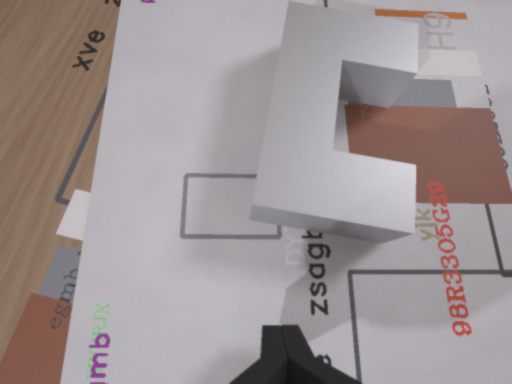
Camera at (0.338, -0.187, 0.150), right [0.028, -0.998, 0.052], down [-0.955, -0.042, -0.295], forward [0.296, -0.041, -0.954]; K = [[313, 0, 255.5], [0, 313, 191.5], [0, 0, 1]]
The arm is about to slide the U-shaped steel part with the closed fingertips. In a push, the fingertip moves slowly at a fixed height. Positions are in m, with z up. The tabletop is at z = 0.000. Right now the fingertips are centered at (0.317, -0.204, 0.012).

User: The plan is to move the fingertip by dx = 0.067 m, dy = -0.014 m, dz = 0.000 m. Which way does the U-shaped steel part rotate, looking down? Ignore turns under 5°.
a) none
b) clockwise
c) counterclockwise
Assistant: a

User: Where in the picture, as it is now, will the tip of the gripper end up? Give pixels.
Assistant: (311, 188)

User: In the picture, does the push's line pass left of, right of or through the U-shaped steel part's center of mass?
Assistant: Through it

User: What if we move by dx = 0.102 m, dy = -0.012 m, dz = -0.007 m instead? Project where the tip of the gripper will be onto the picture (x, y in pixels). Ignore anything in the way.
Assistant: (301, 127)

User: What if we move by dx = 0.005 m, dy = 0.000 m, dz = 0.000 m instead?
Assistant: (279, 332)
